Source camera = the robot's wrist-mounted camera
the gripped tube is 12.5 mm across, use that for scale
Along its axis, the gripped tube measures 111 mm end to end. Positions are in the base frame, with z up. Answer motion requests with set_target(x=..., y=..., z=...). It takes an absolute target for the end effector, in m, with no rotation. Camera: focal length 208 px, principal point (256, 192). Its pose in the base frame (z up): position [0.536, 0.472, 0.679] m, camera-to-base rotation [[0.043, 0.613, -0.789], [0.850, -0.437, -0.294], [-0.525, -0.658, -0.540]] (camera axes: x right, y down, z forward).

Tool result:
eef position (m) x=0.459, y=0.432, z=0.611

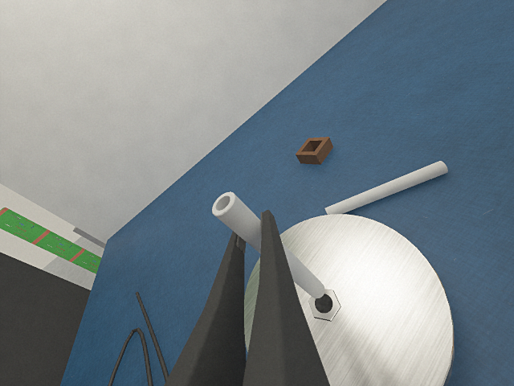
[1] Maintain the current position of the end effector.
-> set_target(x=0.459, y=0.432, z=0.611)
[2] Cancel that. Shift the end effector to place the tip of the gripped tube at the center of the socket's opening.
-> set_target(x=0.467, y=0.433, z=0.605)
